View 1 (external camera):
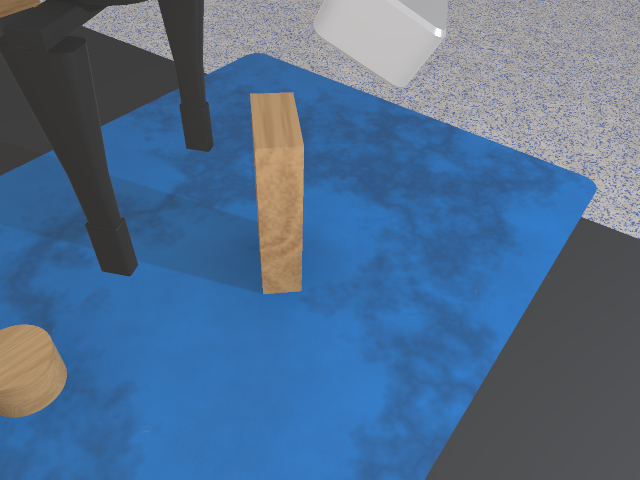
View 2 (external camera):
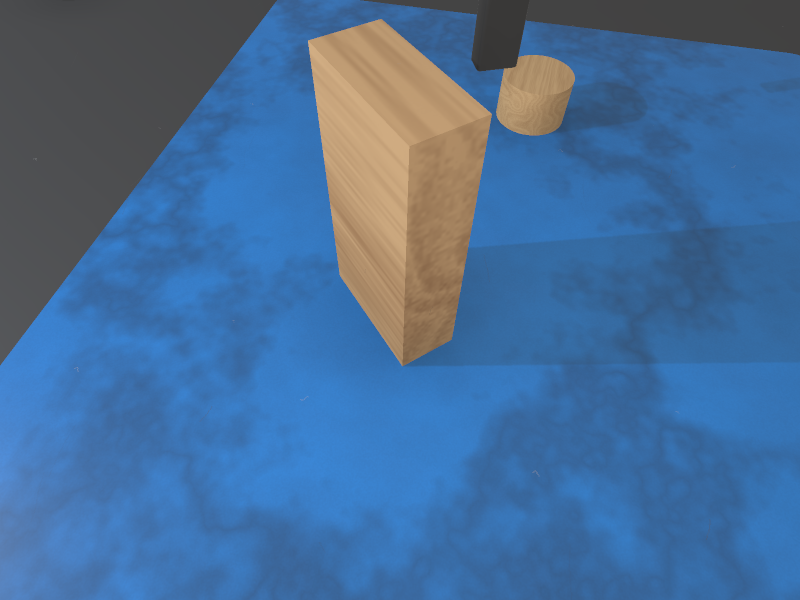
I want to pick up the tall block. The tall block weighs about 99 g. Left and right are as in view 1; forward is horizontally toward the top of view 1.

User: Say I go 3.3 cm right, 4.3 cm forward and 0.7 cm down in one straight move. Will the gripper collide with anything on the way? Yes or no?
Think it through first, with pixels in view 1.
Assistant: Path of the gripper's tip: (165, 199) to (243, 161)
Height above the table: 10.2 cm to 9.5 cm
After 3.3 cm, a finger hits the tall block at (253, 127).
Answer: Yes
